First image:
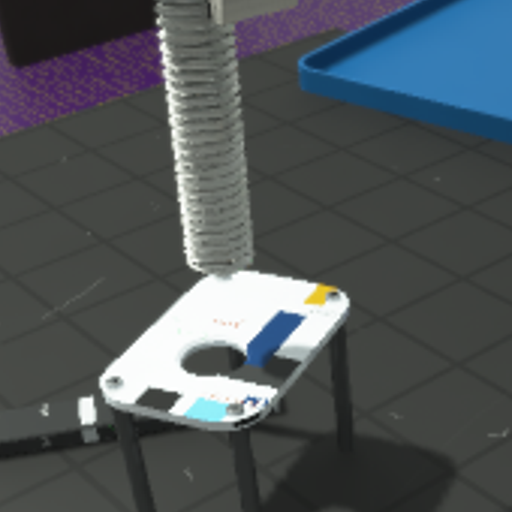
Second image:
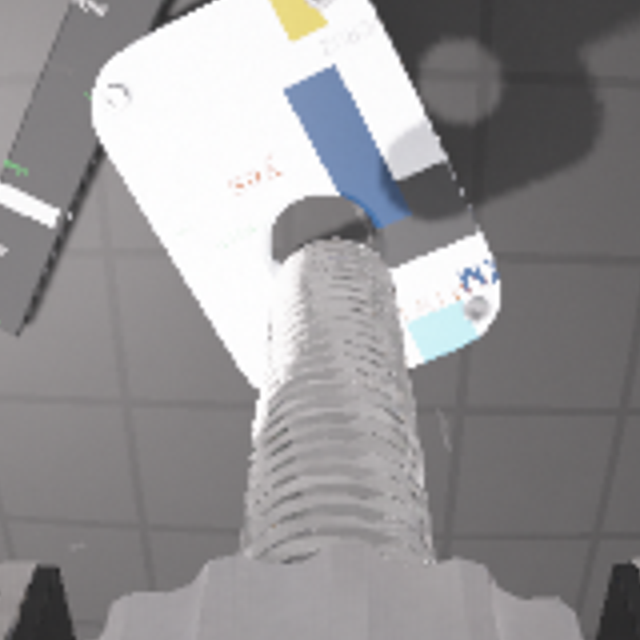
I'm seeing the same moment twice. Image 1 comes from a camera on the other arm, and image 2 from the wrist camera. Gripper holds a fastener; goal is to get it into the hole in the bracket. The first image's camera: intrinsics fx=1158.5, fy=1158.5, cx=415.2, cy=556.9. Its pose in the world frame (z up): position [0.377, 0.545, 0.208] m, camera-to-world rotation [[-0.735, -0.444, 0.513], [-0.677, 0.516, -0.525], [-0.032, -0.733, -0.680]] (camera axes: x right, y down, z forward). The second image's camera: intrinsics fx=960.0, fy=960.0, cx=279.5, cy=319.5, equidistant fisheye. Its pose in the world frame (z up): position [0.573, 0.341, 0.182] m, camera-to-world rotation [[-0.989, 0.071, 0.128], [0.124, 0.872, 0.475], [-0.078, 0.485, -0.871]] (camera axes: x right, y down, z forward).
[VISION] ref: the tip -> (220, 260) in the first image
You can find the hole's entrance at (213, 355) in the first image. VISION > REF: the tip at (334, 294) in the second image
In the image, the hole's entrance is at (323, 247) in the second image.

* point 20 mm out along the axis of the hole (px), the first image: (200, 283)
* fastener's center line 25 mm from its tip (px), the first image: (210, 158)
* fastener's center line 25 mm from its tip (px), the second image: (335, 398)
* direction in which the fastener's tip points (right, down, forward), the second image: [0.05, -0.45, 0.89]
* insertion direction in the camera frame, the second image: [0.08, -0.49, 0.87]
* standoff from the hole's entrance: 25.0 mm
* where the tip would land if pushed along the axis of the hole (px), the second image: (339, 216)
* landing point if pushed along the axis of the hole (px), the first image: (235, 351)
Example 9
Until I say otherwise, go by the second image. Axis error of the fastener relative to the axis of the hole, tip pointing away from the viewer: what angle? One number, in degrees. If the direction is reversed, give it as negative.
2
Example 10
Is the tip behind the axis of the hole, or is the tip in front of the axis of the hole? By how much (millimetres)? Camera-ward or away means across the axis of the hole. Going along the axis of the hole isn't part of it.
5.3 mm in front
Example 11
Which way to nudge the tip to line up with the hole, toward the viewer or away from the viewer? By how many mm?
5.3 mm away
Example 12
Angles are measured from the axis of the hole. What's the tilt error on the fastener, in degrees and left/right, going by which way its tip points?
2° left
